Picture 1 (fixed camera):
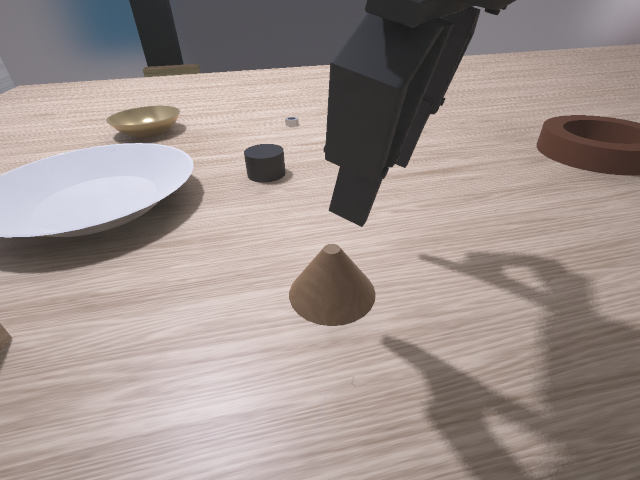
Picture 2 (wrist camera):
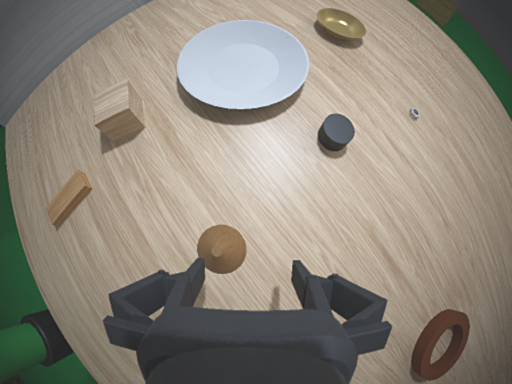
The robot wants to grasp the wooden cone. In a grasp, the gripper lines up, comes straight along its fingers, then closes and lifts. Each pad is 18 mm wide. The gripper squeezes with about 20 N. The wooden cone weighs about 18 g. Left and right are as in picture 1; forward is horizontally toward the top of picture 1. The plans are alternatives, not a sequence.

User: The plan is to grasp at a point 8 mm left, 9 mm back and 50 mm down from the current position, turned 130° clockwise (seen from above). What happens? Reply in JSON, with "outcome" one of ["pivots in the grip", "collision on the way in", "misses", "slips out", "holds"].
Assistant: {"outcome": "slips out"}

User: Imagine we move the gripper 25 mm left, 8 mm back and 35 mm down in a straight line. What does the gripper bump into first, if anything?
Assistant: Nothing

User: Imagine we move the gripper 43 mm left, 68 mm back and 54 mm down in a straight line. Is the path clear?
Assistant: No.

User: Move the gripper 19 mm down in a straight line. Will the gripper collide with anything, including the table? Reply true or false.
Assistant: false

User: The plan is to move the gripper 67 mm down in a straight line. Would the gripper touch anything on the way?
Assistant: Yes
